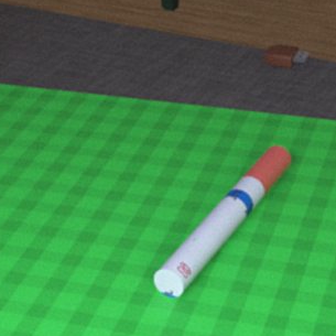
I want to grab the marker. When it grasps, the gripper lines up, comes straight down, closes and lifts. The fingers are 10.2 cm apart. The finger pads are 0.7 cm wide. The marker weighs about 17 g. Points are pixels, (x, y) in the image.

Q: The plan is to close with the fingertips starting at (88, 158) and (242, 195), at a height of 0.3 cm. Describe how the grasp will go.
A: A finger hits the marker on the way in.
